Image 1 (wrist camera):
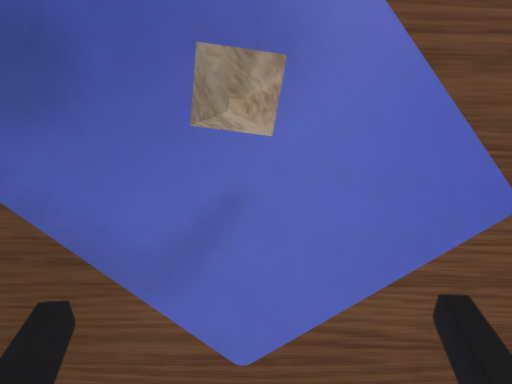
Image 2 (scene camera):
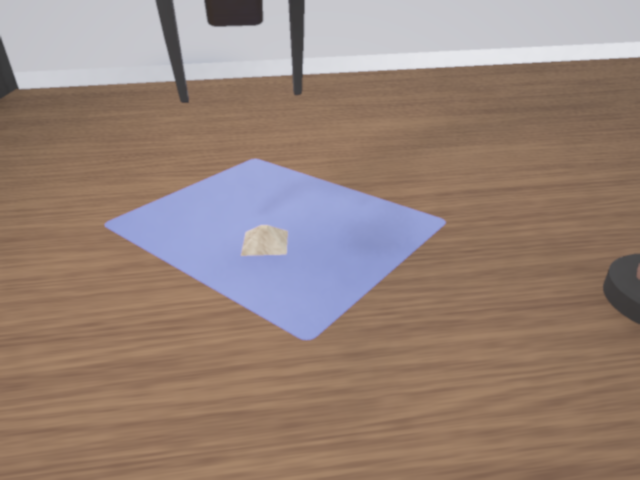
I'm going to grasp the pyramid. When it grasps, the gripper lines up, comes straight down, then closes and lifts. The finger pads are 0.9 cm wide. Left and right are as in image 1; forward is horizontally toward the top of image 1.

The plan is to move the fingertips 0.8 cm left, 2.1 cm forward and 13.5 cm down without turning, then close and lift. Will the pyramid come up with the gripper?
No.
